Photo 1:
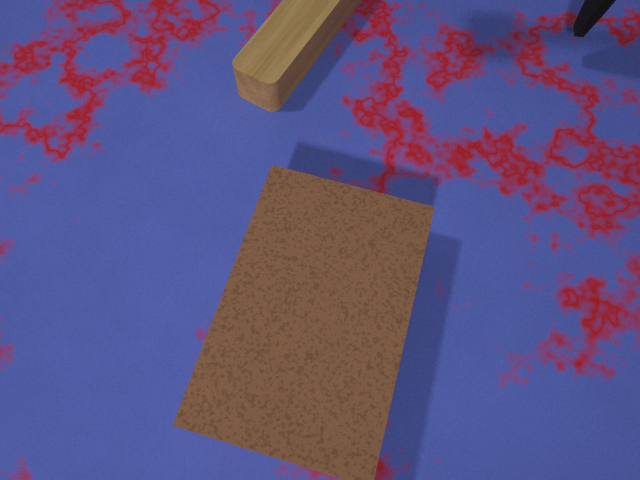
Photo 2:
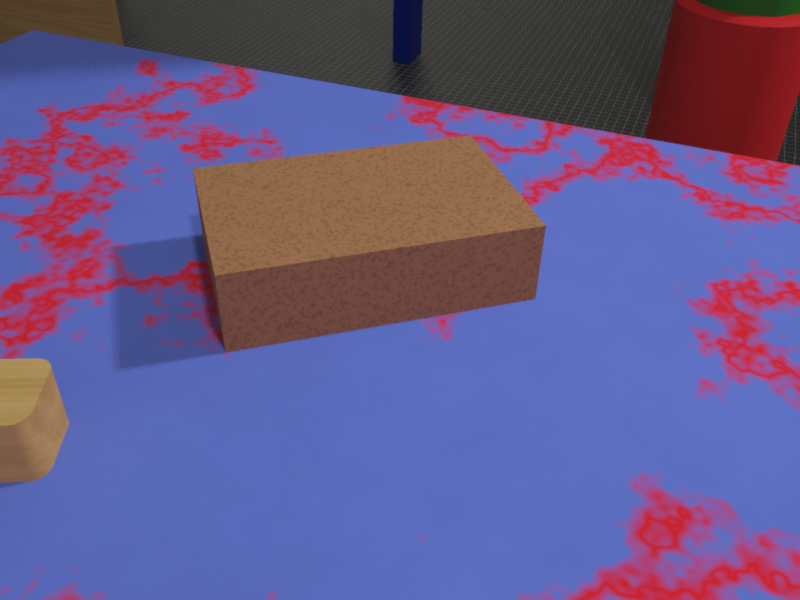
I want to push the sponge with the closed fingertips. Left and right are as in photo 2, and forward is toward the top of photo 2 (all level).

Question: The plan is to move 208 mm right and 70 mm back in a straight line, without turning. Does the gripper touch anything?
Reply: Yes
